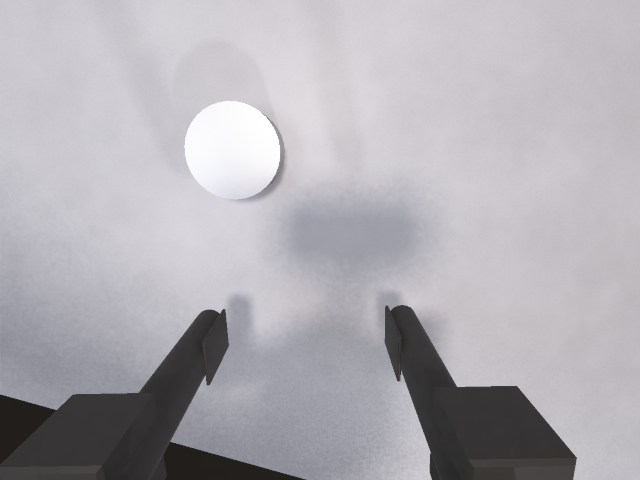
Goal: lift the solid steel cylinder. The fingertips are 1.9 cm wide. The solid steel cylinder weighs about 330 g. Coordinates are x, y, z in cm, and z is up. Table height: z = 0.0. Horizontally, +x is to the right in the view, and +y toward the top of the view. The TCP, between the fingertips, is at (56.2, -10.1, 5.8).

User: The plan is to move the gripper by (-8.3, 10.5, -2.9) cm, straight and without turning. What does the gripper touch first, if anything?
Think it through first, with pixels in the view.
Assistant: Path of the gripper's tip: (305, 325) to (132, 94)
Height above the table: 5.8 cm to 2.9 cm
Nothing is in the way.
Answer: Nothing

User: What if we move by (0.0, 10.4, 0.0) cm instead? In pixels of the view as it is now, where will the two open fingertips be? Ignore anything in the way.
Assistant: (211, 89) and (396, 83)
